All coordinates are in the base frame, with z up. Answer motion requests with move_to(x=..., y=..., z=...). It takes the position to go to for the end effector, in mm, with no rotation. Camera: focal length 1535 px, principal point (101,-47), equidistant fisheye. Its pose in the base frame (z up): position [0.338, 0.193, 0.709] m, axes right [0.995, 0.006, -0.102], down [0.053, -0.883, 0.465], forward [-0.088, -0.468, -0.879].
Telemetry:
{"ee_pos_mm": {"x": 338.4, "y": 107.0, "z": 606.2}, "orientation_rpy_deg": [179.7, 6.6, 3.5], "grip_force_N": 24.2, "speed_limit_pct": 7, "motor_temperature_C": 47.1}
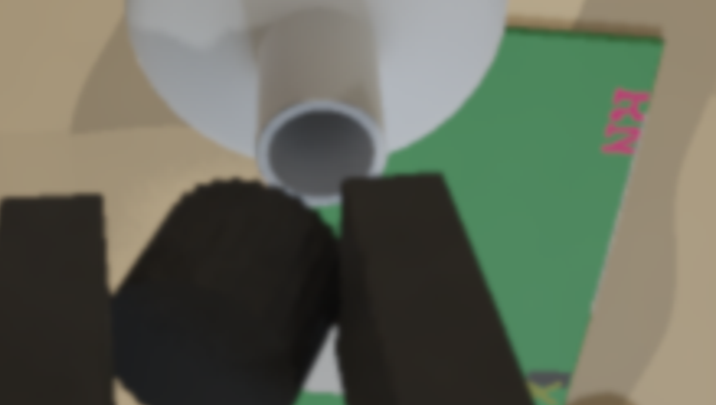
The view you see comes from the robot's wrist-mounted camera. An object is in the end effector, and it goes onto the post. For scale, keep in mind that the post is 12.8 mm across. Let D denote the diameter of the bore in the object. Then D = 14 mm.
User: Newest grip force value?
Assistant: 24.2 N
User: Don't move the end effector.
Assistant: move_to(x=338.4, y=107.0, z=606.2)
